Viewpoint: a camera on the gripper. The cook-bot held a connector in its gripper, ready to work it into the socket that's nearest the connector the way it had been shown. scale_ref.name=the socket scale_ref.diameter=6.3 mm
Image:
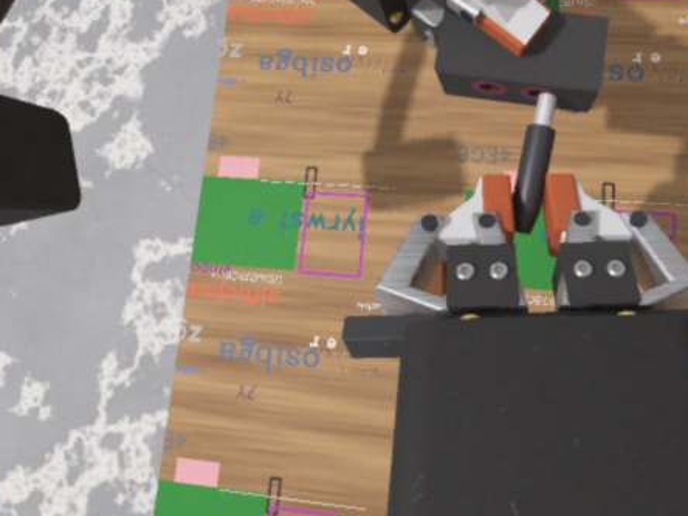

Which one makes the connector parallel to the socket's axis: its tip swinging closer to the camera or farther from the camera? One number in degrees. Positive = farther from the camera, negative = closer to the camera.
0
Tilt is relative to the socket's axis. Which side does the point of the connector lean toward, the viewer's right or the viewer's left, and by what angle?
The viewer's right, 3°
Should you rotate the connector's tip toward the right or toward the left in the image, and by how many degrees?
Toward the left, 3°
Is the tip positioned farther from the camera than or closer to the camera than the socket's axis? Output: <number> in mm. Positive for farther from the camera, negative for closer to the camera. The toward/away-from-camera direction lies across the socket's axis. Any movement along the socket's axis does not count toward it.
-1.6
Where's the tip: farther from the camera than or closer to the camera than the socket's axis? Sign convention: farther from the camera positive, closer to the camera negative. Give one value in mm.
-1.6
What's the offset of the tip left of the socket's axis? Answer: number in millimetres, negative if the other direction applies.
-3.2
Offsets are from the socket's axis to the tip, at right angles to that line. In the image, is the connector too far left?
No
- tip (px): [548, 94]
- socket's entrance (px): [537, 94]
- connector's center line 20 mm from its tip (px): [535, 157]
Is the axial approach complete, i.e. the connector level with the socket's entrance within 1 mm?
yes
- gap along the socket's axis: 0.3 mm
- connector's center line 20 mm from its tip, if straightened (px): [539, 158]
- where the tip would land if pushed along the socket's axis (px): [548, 93]
